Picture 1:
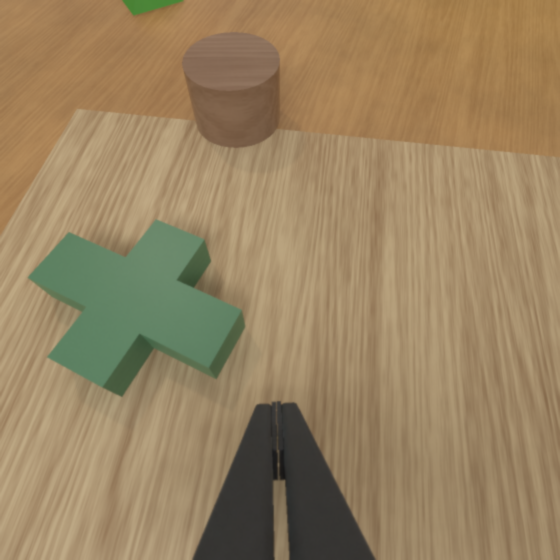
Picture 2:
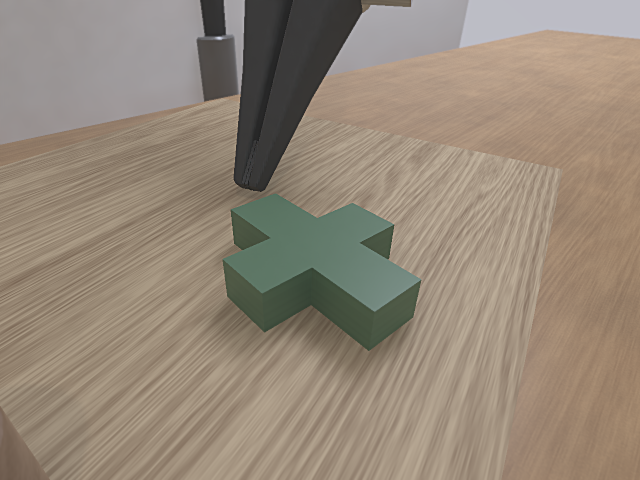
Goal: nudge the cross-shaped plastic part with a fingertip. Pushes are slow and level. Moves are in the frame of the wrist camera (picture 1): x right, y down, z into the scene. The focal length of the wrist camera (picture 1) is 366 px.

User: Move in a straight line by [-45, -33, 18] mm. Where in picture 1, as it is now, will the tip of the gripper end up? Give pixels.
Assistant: [168, 318]

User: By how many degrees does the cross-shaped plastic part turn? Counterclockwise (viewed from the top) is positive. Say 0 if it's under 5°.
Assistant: 0

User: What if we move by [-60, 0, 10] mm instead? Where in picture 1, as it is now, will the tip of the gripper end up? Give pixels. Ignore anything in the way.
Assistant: [125, 405]
